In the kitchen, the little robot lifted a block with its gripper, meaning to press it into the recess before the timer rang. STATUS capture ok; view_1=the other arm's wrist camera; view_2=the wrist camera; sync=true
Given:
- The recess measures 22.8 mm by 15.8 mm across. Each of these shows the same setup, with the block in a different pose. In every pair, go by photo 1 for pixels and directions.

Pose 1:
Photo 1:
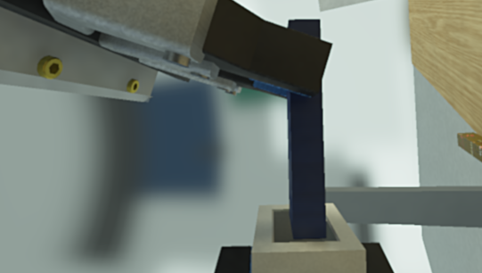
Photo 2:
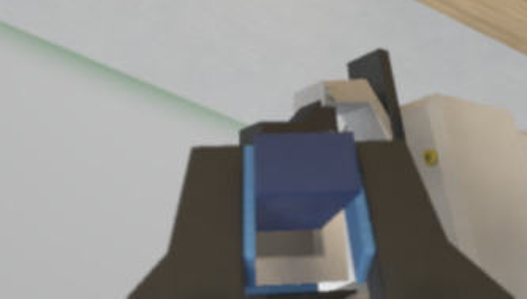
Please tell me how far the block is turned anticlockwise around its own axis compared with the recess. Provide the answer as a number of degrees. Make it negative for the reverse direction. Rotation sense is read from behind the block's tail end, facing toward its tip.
0
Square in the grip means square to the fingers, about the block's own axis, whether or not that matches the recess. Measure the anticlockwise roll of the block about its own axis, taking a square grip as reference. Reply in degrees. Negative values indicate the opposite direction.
0
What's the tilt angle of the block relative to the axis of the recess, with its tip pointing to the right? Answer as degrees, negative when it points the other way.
0
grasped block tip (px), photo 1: [306, 227]
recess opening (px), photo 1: [301, 222]

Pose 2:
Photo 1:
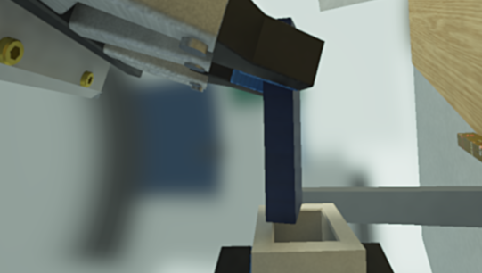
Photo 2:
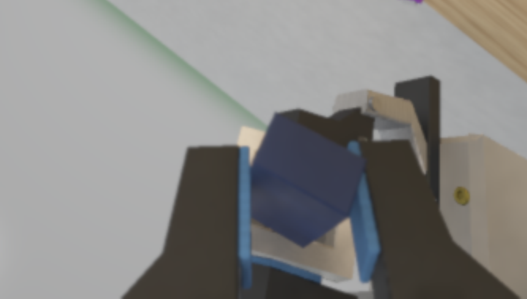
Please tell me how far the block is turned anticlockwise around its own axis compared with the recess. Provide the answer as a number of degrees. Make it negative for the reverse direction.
-13
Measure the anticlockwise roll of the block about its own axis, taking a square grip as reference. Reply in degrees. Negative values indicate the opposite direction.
-28
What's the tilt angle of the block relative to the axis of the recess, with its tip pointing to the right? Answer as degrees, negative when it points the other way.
0
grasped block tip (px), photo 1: [285, 212]
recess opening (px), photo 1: [301, 222]
